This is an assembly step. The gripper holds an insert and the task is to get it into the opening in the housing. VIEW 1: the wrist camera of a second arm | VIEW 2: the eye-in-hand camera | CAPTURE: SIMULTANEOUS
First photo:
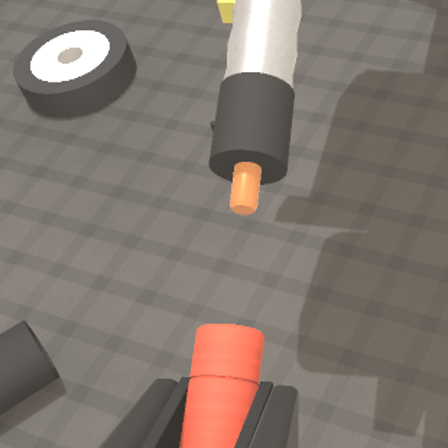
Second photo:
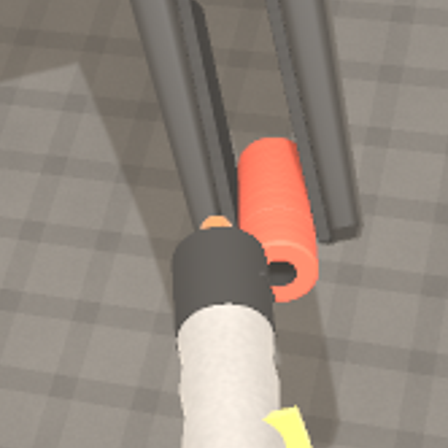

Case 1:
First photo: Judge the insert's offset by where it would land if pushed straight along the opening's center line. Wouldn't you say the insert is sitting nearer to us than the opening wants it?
Yes

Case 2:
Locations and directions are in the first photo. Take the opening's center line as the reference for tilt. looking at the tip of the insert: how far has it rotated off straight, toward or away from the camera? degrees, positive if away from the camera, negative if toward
-5.0°

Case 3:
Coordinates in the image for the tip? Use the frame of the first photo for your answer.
(242, 209)

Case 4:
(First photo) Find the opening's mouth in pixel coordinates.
(231, 330)

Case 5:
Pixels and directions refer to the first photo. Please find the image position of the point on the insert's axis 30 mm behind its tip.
(265, 24)

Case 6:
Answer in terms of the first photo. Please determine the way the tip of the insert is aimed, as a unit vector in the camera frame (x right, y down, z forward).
[-0.04, 0.88, -0.47]

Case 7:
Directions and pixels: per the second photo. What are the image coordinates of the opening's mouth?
(279, 273)

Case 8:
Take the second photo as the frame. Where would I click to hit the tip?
(216, 225)

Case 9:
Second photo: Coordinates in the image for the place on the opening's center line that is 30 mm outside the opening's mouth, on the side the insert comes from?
(290, 443)

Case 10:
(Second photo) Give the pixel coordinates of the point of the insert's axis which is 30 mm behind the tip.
(232, 424)

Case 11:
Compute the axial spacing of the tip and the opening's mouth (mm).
12.3 mm

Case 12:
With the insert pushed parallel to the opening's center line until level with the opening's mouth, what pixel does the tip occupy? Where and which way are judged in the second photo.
(215, 164)

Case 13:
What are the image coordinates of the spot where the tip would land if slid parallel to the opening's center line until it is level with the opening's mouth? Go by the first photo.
(230, 301)
